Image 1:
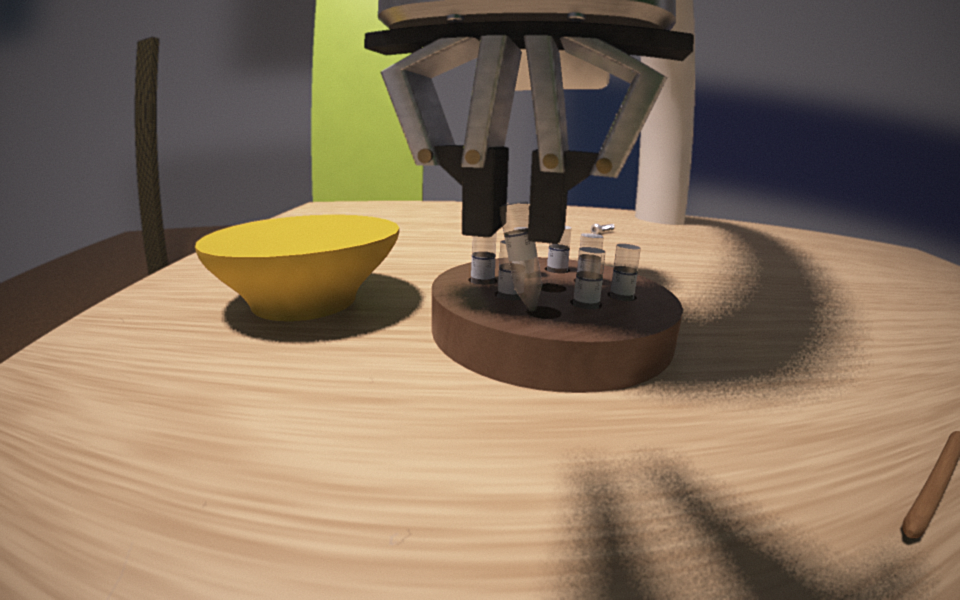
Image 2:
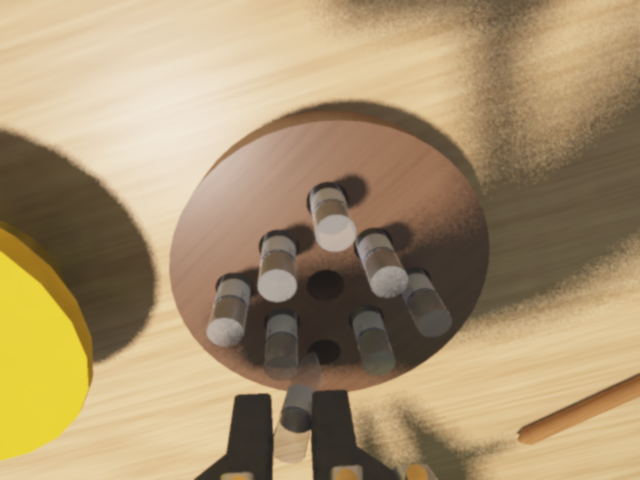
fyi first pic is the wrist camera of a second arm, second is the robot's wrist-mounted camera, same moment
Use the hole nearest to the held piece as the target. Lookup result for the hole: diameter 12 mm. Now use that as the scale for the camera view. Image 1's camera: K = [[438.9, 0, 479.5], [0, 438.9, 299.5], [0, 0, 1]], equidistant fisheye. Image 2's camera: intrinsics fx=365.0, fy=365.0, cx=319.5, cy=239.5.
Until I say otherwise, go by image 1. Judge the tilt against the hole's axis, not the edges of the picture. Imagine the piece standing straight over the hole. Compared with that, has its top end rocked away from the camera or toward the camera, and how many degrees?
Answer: Away from the camera, 3 degrees.
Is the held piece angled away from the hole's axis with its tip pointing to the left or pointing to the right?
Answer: right
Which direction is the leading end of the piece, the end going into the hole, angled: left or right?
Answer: right
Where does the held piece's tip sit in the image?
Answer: (532, 310)
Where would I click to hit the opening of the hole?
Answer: (543, 312)
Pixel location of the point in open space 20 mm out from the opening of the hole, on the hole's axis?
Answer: (548, 254)
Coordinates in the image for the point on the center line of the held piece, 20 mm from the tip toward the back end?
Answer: (522, 251)
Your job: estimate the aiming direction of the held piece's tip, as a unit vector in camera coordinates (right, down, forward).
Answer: [0.20, 0.95, 0.25]
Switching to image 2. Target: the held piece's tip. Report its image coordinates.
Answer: (312, 354)
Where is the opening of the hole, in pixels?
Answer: (323, 352)
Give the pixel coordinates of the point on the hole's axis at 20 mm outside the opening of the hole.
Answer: (329, 401)
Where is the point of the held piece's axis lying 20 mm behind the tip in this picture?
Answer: (300, 401)
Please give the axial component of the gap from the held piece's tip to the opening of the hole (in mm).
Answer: 0.4
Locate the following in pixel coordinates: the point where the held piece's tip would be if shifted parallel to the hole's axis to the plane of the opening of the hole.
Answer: (312, 353)
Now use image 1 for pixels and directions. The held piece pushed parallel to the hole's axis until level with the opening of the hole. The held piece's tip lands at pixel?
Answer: (532, 311)
